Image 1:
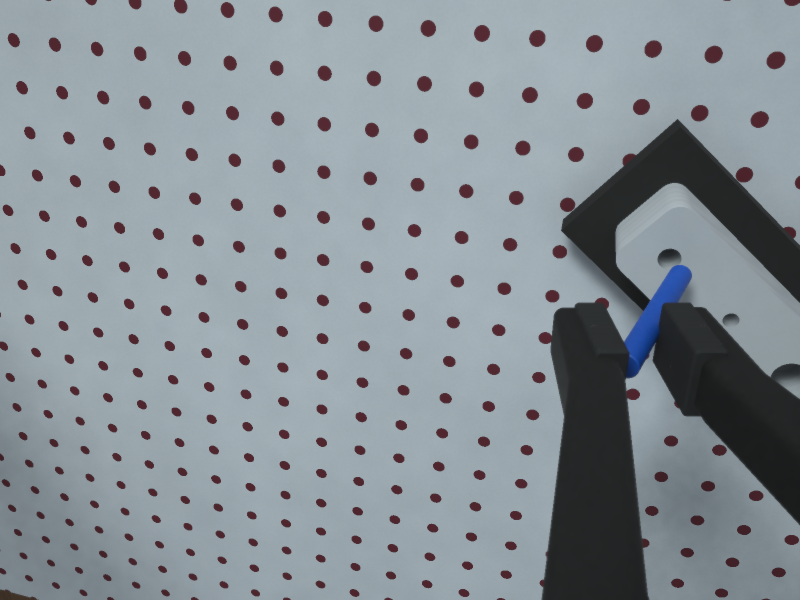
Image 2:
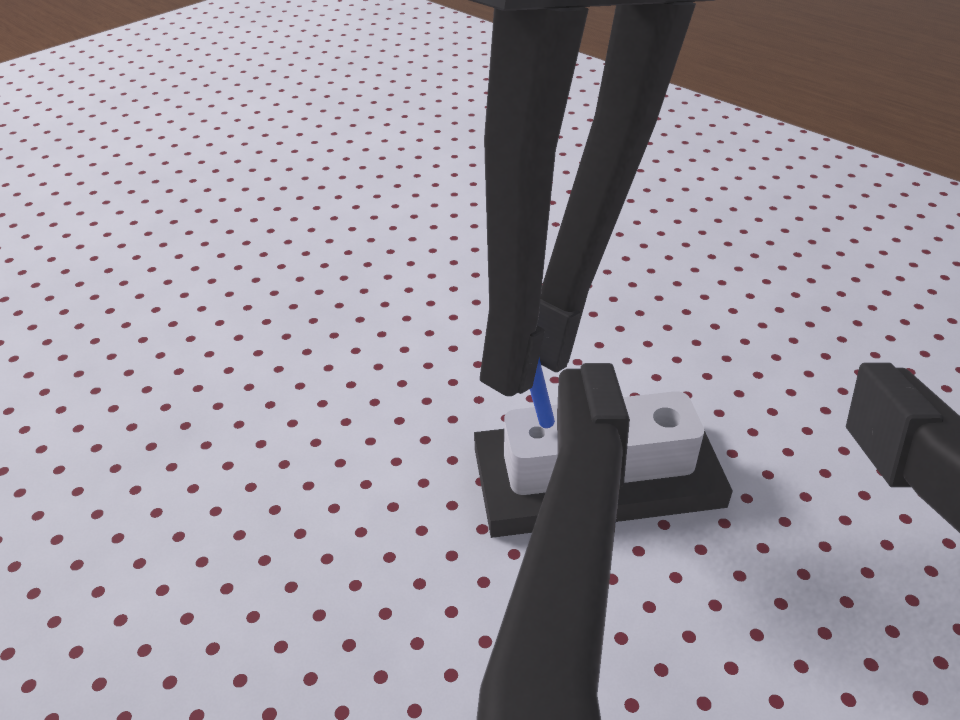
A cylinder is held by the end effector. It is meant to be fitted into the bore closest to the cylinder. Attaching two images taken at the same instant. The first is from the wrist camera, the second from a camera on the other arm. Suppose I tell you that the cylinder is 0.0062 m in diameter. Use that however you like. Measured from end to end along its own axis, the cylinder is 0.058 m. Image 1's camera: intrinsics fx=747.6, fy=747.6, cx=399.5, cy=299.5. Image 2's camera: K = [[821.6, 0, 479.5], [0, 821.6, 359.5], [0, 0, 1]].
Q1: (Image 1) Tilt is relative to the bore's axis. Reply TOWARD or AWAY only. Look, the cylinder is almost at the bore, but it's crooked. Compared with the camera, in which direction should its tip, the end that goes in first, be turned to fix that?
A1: TOWARD

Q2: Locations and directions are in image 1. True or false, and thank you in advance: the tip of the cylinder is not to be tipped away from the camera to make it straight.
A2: True

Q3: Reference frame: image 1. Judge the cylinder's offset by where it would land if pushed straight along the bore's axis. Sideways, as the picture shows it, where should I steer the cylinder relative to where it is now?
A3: Further left

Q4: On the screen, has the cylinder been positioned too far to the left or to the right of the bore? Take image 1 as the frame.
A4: It has been positioned too far to the right.

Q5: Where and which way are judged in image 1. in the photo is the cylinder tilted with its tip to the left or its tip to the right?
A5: right

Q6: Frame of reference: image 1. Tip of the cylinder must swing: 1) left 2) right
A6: 1

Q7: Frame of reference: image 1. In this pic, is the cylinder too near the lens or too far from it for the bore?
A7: Too far

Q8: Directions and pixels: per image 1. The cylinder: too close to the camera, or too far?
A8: Too far
